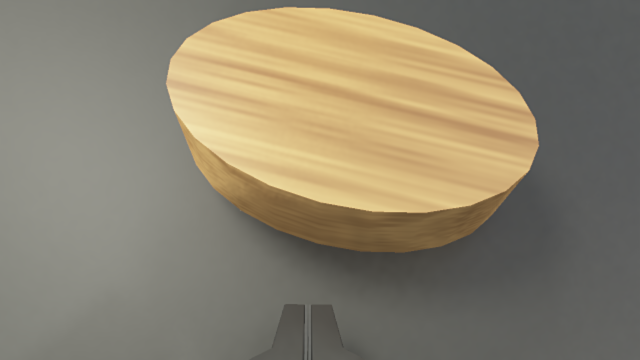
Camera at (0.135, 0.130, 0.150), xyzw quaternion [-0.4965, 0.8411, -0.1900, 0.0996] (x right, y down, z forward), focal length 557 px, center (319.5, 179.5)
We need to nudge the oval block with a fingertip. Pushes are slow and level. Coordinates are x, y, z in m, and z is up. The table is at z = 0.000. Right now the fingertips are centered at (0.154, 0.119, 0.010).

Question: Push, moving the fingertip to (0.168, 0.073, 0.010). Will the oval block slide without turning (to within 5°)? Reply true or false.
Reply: false

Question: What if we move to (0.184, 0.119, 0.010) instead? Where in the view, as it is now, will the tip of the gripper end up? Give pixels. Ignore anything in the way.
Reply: (253, 235)

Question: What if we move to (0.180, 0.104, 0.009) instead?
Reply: (311, 223)
